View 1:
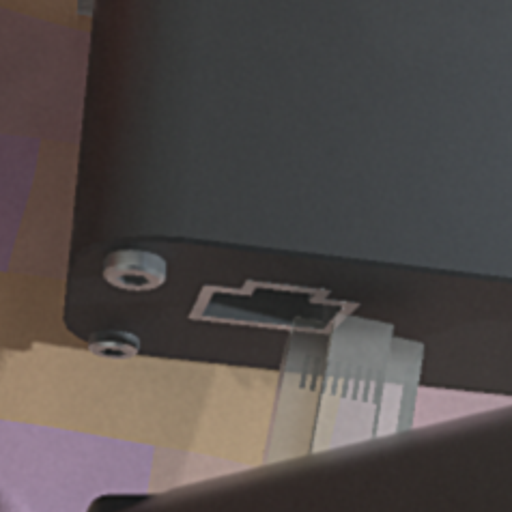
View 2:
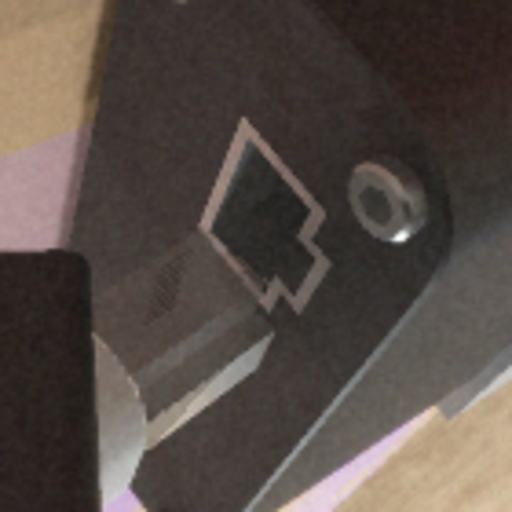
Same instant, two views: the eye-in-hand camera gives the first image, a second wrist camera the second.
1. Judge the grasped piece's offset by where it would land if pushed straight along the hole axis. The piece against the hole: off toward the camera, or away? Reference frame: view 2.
away

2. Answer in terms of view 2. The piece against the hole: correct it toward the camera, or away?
toward the camera

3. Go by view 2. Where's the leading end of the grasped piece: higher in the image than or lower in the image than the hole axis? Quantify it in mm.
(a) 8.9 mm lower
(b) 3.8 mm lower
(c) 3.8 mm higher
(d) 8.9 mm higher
b

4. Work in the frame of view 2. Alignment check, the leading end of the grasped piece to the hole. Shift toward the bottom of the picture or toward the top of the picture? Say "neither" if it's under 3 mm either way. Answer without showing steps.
Up

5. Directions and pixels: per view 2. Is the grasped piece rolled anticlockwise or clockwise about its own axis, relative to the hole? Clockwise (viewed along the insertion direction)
Anticlockwise

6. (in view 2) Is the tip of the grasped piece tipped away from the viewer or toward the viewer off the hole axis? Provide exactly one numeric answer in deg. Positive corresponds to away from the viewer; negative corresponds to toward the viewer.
11

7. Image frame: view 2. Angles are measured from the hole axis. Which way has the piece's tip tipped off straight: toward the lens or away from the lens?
Away from the lens, by 11°.
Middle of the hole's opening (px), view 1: (270, 310)
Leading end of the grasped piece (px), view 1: (352, 343)
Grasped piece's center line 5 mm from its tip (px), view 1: (343, 392)
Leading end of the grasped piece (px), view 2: (216, 301)
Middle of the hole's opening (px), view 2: (257, 220)
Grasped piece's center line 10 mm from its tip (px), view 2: (126, 363)
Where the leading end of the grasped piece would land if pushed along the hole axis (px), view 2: (244, 285)
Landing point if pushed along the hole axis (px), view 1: (353, 314)

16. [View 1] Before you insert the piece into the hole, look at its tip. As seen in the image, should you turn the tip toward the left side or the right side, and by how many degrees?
The left side, 7 degrees

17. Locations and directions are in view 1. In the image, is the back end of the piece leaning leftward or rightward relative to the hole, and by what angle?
Leftward, 7°
